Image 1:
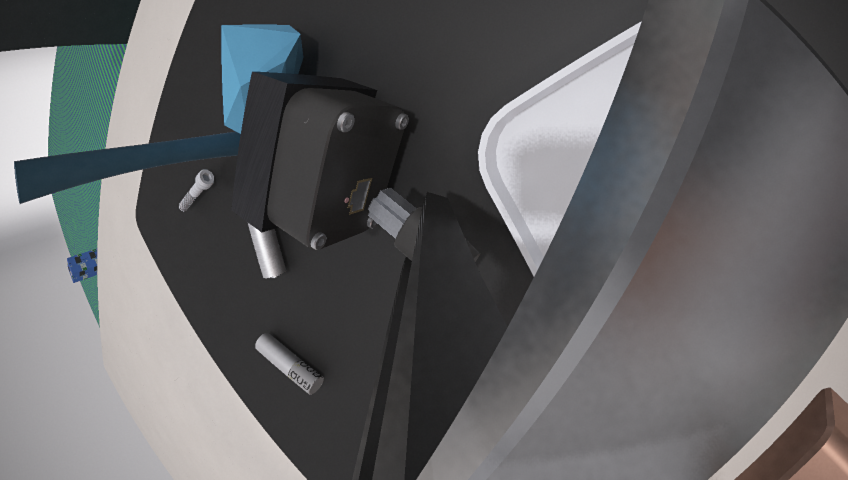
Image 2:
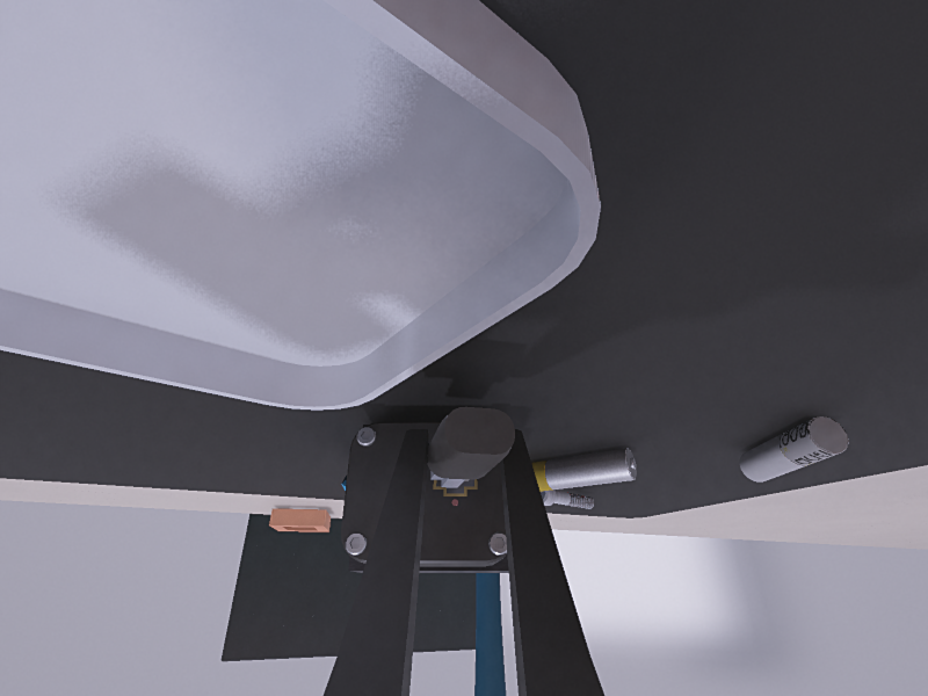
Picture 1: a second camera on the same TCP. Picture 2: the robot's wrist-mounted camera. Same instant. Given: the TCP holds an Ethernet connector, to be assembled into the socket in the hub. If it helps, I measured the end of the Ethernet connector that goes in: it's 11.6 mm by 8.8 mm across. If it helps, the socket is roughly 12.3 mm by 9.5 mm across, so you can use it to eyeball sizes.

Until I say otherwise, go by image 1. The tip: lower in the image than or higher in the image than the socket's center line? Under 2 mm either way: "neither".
neither
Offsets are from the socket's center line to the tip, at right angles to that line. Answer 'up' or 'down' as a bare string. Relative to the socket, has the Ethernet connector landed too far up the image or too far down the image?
up
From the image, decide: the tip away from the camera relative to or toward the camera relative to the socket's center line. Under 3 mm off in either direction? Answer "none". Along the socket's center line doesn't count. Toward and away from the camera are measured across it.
none
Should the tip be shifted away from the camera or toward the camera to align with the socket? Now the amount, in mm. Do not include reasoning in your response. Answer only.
0.8 mm away
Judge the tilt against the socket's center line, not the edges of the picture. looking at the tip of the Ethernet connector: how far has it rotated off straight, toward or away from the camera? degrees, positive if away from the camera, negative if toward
-5.1°
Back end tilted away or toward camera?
away
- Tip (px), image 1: x=379, y=201
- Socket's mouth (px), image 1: x=360, y=196
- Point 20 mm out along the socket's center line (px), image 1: x=402, y=218
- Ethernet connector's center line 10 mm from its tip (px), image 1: x=398, y=217
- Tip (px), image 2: x=449, y=469
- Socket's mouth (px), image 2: x=455, y=475
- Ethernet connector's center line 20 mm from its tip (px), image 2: x=462, y=453
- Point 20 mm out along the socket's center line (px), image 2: x=454, y=460
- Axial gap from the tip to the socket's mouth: 8.5 mm
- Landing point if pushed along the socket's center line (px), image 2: x=450, y=475
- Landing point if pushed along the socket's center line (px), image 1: x=361, y=192
